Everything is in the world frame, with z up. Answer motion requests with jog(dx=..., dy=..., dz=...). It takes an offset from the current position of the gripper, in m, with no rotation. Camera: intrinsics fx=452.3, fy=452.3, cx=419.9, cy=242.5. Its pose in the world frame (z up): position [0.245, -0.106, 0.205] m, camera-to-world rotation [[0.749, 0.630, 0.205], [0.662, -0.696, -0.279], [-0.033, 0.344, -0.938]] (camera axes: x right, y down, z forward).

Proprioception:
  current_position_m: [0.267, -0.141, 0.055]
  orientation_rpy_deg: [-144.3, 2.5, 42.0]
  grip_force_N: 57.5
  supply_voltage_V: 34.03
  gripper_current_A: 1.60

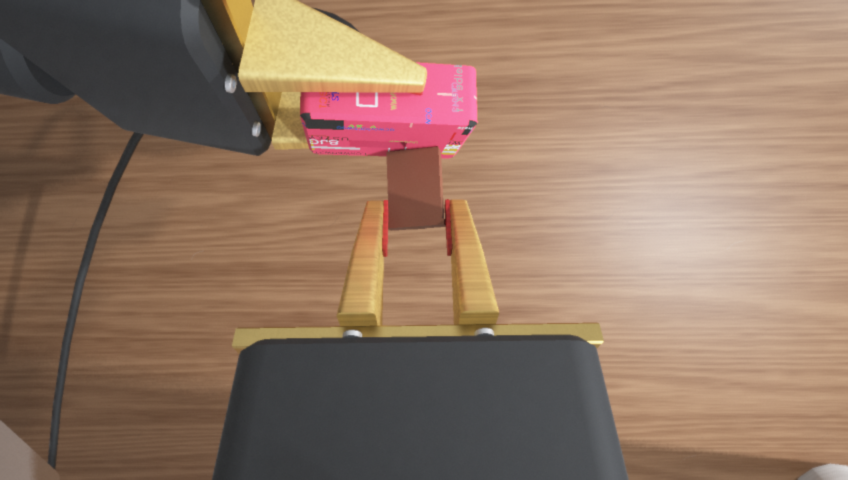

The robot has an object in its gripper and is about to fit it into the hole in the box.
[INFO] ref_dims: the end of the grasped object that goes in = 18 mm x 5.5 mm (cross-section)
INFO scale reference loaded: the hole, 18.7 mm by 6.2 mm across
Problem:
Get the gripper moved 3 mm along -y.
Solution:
jog(dx=0.000, dy=-0.003, dz=0.000)
